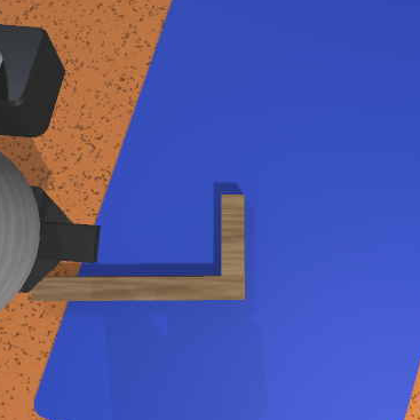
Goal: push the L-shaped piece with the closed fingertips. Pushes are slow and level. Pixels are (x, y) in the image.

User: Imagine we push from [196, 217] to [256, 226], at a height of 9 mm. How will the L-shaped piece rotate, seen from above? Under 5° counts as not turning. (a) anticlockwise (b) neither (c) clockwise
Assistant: c
